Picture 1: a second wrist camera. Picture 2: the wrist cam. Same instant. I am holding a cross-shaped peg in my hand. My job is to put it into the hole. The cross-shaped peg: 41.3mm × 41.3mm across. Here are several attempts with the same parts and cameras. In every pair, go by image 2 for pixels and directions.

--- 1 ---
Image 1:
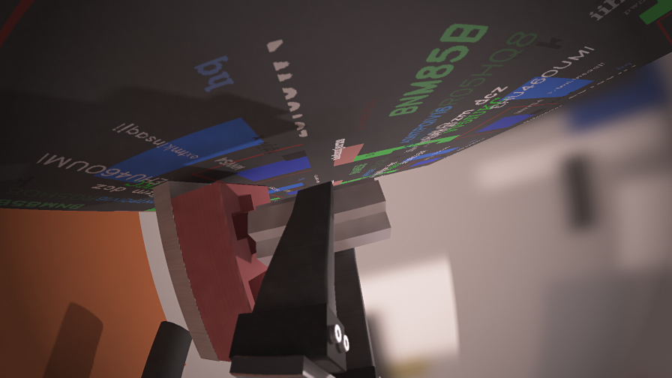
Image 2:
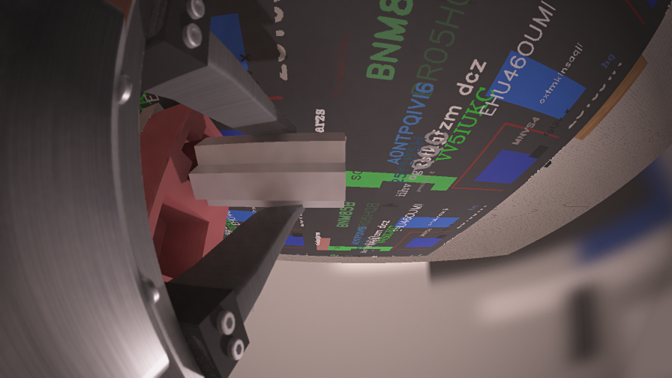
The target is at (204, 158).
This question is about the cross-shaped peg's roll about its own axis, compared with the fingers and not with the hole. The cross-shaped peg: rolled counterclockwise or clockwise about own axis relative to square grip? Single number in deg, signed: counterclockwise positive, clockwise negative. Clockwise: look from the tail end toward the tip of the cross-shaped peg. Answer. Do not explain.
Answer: 23
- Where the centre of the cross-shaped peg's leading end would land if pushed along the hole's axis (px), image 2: (201, 172)

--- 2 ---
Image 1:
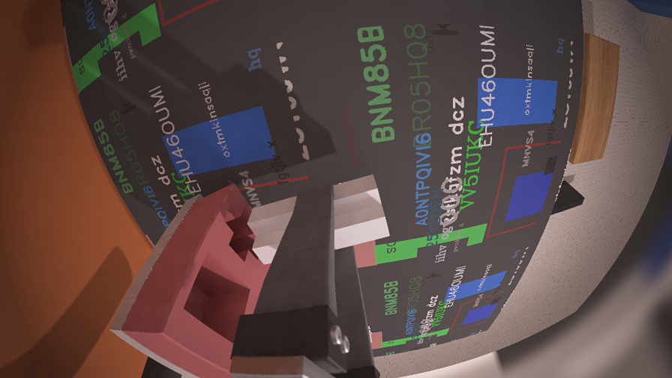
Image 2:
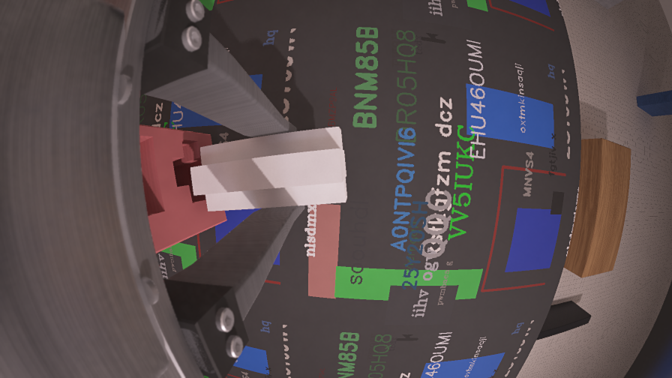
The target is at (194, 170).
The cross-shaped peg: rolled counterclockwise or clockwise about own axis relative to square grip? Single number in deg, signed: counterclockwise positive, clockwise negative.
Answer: 1
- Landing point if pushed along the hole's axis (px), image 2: (196, 181)

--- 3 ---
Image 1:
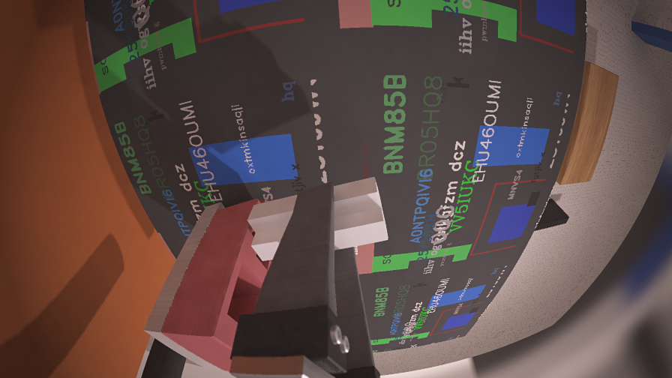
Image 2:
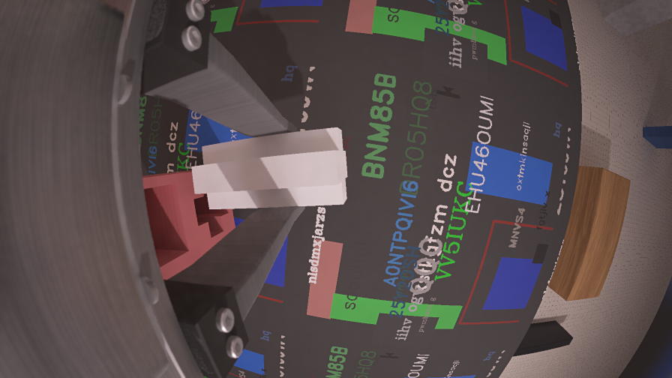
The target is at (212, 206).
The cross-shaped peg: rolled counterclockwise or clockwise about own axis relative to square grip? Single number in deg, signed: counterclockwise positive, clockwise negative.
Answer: 2
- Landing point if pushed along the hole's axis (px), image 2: (198, 178)
